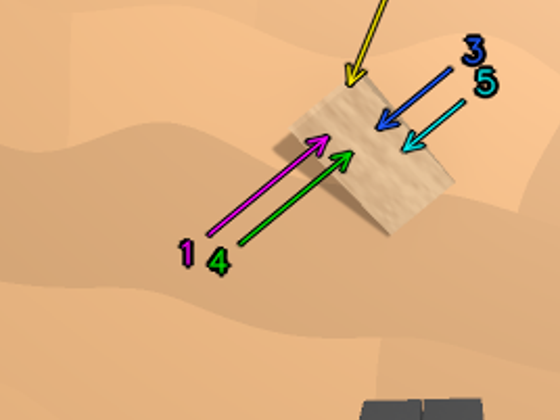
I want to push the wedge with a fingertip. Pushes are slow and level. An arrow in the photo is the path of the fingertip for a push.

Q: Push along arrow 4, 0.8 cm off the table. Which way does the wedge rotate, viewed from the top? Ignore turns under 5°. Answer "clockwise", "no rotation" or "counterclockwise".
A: no rotation
